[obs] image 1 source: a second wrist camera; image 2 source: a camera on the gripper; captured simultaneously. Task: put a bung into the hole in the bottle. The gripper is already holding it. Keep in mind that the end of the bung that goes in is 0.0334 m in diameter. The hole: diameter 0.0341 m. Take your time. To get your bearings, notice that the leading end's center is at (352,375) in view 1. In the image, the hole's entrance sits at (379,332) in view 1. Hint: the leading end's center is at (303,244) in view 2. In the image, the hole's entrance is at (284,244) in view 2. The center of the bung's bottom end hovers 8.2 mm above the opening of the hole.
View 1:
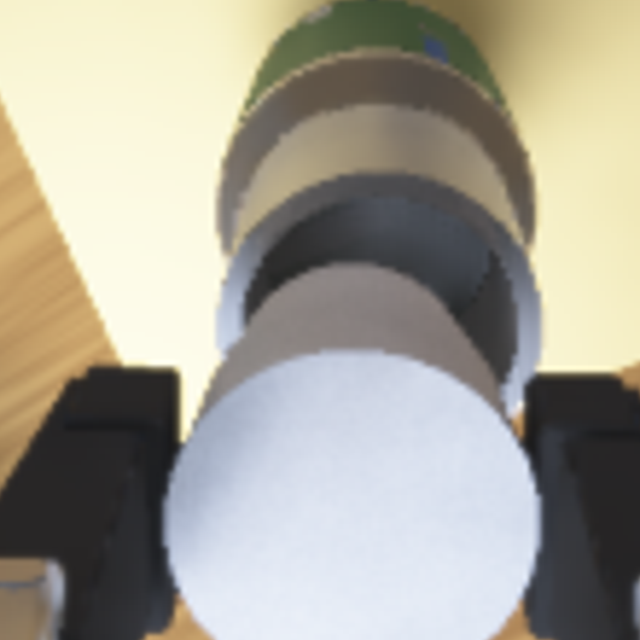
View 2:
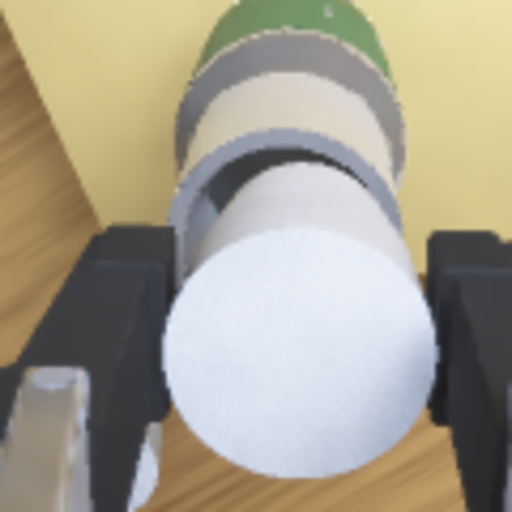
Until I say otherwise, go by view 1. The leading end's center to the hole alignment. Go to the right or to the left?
right
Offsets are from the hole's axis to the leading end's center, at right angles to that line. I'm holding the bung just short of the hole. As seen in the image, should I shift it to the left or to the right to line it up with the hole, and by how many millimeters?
To the right, 3.3 mm
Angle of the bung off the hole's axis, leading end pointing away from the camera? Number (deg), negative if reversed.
0
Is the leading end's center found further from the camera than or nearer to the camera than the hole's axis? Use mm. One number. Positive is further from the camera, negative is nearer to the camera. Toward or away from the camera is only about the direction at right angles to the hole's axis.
2.8
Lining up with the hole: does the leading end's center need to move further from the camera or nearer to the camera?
nearer
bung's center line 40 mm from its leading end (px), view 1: (351,505)
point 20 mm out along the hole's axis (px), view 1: (381,384)
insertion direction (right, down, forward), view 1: [0.00, -0.35, 0.94]
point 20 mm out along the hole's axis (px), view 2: (281,286)
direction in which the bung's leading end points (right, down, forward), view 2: [0.01, -0.35, 0.94]
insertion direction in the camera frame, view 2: [0.00, -0.35, 0.94]
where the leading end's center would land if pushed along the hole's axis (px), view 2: (303,228)
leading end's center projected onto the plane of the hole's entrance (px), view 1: (352,354)
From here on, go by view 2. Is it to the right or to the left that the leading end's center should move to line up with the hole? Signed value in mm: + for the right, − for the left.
-3.2
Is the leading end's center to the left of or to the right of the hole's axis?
right
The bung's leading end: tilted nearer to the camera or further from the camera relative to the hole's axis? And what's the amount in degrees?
0°
